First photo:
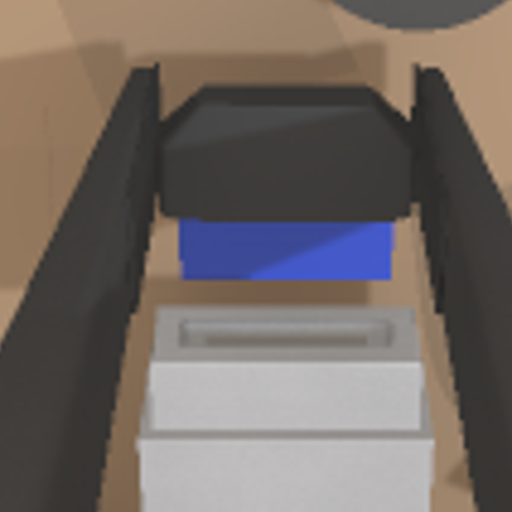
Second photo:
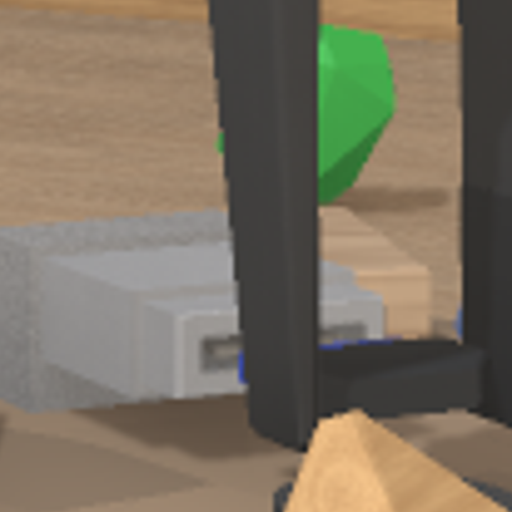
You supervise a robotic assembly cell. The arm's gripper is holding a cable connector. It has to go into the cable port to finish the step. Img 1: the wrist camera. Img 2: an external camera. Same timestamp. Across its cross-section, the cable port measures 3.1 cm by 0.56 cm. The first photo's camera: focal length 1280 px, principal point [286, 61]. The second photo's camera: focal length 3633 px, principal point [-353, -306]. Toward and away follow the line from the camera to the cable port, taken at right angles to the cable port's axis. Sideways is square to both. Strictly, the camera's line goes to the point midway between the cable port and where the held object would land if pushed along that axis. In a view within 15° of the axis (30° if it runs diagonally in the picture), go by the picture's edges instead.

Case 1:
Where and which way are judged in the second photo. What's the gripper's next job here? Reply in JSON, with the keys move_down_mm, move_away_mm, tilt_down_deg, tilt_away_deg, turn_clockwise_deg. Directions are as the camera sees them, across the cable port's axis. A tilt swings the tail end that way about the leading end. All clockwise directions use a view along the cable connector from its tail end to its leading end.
{"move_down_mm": 0.2, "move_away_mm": 0.1, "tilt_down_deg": 0, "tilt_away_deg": 0, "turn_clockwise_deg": 0}
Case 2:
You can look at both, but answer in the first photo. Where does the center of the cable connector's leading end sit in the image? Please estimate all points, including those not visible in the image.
[285, 270]
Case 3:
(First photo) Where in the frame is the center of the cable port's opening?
[286, 333]
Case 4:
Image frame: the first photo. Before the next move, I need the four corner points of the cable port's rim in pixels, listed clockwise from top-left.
[183, 322], [388, 322], [391, 345], [181, 345]
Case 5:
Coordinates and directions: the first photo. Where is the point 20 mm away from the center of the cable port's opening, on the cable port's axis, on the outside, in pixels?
[286, 219]
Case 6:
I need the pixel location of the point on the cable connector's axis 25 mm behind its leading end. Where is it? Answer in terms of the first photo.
[287, 118]
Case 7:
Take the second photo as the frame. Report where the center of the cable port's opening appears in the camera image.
[283, 347]
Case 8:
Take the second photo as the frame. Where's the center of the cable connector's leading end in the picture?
[319, 359]
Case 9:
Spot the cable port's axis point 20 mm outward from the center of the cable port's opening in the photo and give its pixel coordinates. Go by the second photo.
[347, 370]
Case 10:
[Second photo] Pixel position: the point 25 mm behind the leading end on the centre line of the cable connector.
[402, 390]
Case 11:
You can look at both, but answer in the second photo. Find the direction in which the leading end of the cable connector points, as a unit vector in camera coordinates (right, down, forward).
[-0.35, -0.03, 0.94]
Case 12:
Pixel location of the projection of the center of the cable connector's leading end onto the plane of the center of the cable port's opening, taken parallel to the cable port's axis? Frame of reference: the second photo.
[283, 345]
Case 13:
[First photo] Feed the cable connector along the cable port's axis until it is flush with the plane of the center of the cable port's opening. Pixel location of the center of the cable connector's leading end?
[285, 334]
